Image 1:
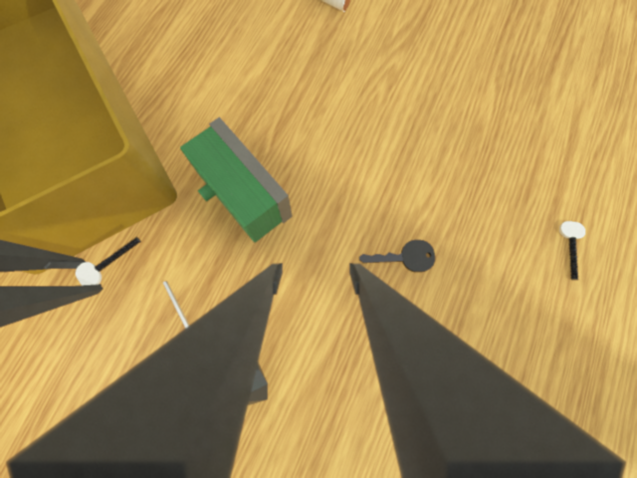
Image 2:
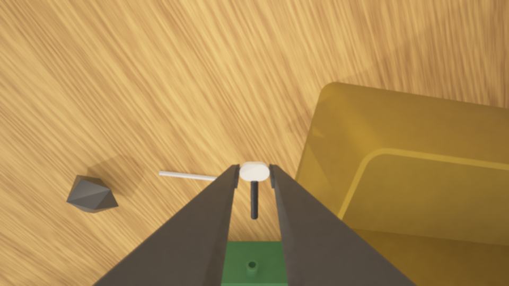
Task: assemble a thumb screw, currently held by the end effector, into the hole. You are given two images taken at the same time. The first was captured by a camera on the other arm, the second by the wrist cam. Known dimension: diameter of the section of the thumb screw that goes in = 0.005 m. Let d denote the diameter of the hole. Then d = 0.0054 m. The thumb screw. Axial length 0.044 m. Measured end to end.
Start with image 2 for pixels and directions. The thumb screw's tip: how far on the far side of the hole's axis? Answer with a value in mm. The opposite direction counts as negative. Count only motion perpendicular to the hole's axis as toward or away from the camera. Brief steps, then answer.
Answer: Image 2: tip at (254, 217), hole at (252, 264)
Image 1: tip at (138, 239), hole at (201, 196)
Let g be the gap along the axis, d the offset away from image 2's camera, and s the offset to the right in image 2
s ≈ 1.7 mm
In image 2 it looks 28.4 mm out along the axis: 0.57 g + 0.82 d - 0.01 s = 28.4
In image 1 it looks 49.5 mm out along the axis: 1.0 g = 49.5
Solving: g = 49.5 mm, d = 0.2 mm
Answer: 0.2
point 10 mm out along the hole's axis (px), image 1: (189, 205)
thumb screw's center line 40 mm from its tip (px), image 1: (85, 277)
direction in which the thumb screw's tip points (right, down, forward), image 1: [0.77, -0.62, 0.18]
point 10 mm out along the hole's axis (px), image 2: (252, 255)
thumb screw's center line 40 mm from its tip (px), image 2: (254, 168)
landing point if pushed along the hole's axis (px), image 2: (254, 264)
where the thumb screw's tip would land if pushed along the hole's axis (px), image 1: (200, 194)
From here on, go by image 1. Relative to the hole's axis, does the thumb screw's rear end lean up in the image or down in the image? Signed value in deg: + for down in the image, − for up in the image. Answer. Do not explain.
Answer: 0
